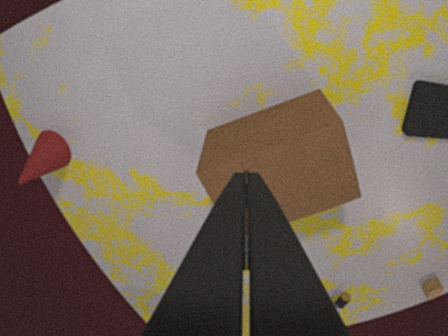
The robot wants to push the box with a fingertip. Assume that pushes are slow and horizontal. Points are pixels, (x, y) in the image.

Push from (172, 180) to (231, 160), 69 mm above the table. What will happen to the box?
It slides, and turns clockwise by about 15° (seen from above).
